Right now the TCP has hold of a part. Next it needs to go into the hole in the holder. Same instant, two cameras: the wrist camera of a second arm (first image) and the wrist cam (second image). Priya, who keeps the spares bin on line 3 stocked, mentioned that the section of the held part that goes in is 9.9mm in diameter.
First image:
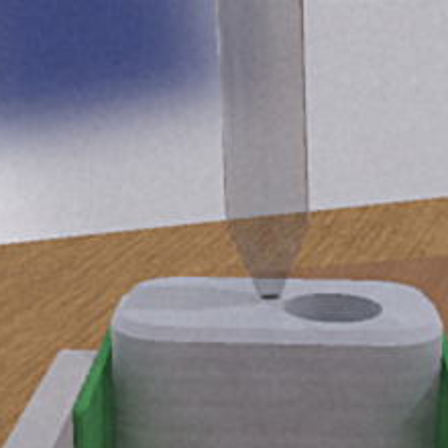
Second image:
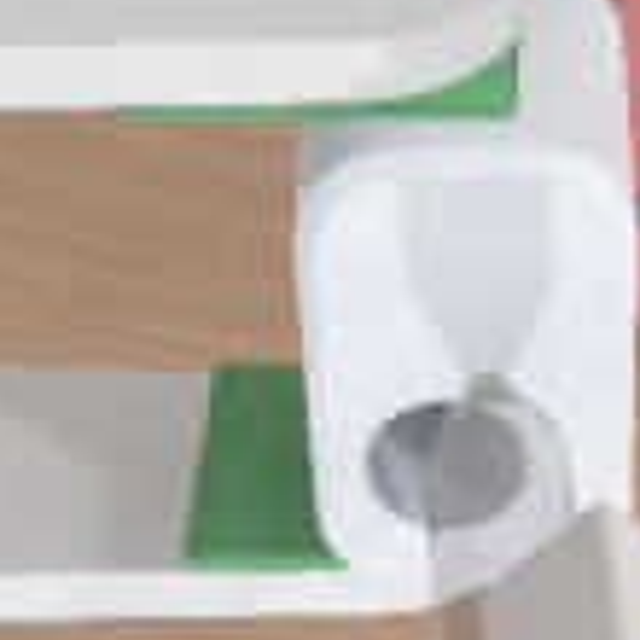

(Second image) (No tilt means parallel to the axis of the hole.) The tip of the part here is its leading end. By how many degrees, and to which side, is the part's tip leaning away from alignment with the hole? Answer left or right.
3 degrees, left
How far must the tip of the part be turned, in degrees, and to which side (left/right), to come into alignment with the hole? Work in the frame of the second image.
3 degrees, right
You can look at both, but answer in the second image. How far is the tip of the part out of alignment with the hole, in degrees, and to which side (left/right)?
3 degrees, left
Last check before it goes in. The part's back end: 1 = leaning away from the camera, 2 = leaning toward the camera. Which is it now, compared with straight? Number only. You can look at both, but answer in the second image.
2
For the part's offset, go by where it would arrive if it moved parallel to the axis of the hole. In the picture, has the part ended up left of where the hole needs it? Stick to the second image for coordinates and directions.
No
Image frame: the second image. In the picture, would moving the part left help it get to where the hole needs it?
Yes
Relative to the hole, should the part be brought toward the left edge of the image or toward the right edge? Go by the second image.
It should be brought toward the left edge.
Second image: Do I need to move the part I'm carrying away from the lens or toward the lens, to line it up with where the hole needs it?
I need to move it away from the lens.
